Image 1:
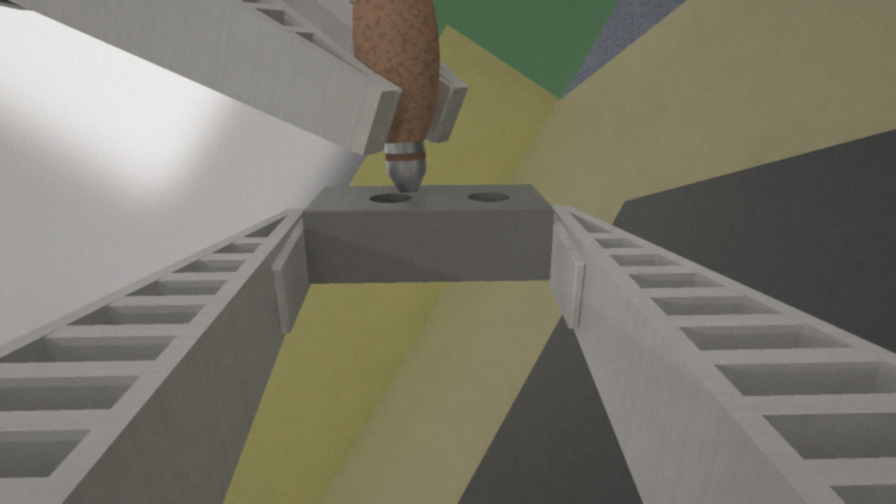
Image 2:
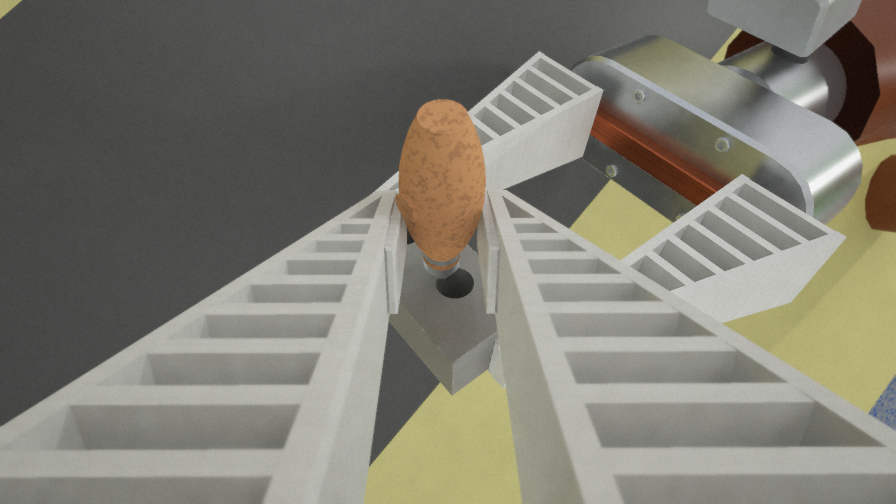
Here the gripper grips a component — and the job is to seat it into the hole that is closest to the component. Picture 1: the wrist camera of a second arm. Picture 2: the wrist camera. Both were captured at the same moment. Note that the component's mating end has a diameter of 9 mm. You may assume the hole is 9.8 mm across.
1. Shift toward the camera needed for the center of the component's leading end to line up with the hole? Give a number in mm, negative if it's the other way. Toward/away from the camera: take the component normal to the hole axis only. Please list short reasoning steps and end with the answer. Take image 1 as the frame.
Image 1: tip at [408, 191], hole at [390, 198]
Image 2: tip at [441, 272], hole at [454, 282]
Let g be the gap along the axis, d the offset away from image 1's camera, and s the offset to the right in image 1
s ≈ 4.1 mm
In image 1 it looks 1.4 mm out along the axis: 0.98 g + 0.22 d = 1.4
In image 2 it looks -3.4 mm across the axis (right is positive): -0.73 d - 0.68 s = -3.4
Solving: g = 1.2 mm, d = 0.8 mm
Final answer: 0.8
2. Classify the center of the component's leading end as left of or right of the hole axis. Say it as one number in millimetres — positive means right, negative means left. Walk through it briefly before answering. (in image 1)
Tip at [408, 191], hole at [390, 198]
Gap along the axis ≈ 1.3 mm
Pushed straight in, it lands at [408, 196]
Its miss has a component of 17.9 px right
Scale that way ≈ 4.4 px/mm
Offset = 17.9 / 4.4 = 4.1 mm
Final answer: 4.1
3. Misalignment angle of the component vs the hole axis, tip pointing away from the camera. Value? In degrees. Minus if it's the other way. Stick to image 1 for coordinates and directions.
-2
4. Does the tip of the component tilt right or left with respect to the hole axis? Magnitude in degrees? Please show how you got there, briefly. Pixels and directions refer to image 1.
Tip at [408, 191]
30 mm back along its center line: [397, 51]
If it were straight, that would be at [405, 51]
The difference has a component of 8.0 px left
At about 4.73 px/mm, that's 8.0 / 4.73 = 1.7 mm
Its tail end leans asin(1.7 / 30) = 3° that way, so its tip points right
Final answer: right, 3°
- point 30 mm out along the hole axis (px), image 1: [385, 57]
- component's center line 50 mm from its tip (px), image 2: [442, 118]
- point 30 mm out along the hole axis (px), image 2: [456, 198]
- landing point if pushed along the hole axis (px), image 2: [441, 275]
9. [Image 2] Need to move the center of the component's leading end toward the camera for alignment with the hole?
yes
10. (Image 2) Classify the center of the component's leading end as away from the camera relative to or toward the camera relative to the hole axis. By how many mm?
away, 2.4 mm
